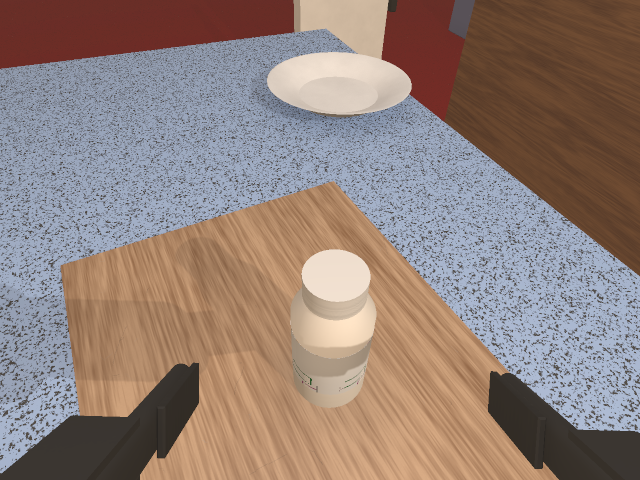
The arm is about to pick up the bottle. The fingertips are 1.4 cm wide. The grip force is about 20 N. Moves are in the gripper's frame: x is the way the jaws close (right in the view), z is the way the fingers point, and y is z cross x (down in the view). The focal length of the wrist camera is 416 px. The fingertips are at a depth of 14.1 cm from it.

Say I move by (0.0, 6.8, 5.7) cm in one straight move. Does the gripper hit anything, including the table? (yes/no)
yes

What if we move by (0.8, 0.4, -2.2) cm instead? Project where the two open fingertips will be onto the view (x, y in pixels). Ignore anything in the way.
(205, 428) and (547, 438)

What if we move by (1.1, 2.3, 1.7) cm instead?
(241, 422) and (495, 429)
